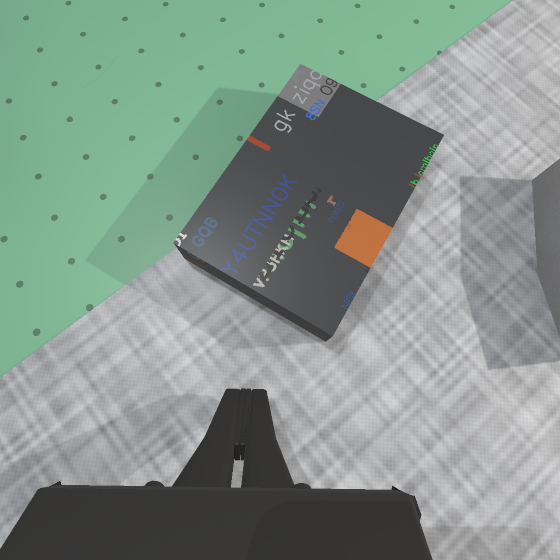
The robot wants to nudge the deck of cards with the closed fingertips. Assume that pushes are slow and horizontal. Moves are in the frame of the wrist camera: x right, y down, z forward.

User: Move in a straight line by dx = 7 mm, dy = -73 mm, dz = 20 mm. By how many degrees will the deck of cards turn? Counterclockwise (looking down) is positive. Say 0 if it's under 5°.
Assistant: -14

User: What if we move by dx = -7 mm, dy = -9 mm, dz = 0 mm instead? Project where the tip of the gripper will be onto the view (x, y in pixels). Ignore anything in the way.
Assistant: [228, 371]

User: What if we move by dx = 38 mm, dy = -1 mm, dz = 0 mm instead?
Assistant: [349, 391]
